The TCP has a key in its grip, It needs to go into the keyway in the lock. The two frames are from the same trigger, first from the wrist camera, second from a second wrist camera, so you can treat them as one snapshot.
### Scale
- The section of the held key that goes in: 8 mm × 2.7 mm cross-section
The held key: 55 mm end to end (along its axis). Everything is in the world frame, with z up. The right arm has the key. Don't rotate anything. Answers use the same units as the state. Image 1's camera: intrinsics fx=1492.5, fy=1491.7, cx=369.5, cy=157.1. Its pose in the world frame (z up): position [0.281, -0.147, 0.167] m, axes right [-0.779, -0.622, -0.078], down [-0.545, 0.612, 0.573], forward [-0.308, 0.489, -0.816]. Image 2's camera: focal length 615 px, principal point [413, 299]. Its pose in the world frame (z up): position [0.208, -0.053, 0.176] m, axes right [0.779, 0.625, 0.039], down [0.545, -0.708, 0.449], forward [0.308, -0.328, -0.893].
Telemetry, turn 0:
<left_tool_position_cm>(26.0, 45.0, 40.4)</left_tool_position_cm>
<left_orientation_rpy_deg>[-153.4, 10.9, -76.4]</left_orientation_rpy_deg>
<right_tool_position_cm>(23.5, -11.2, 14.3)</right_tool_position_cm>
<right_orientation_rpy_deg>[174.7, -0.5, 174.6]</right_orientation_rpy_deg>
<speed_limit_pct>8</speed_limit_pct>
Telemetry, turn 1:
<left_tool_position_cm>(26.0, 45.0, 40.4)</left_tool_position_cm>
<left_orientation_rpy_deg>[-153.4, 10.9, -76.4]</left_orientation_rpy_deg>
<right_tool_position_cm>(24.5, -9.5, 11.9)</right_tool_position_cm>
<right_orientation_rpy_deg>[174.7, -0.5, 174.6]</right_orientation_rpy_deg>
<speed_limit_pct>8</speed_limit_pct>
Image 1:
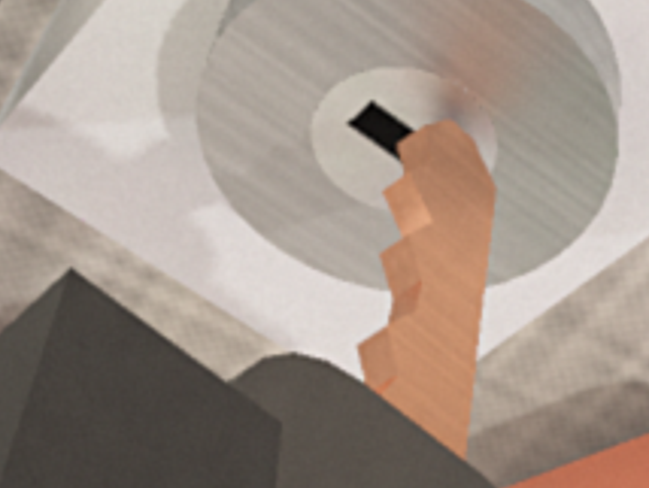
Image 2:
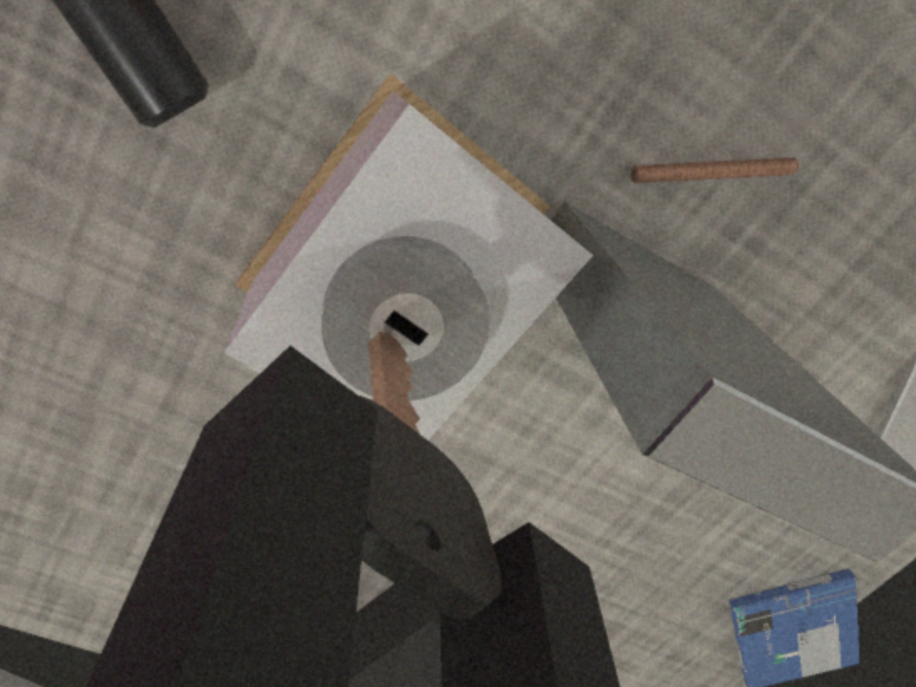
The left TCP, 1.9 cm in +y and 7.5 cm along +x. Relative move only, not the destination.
(7.5, 1.9, 0.0)
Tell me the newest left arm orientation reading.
[-153.4, 10.9, -76.4]
